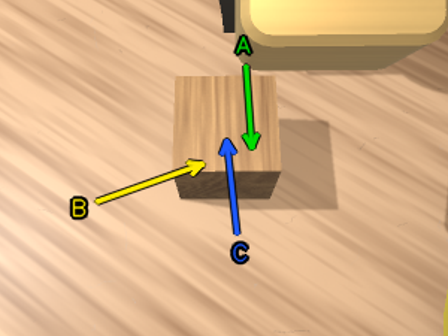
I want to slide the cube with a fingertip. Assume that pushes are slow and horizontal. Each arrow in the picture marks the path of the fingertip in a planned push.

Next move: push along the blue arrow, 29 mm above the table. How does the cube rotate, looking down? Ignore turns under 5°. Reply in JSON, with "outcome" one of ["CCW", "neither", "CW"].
{"outcome": "neither"}
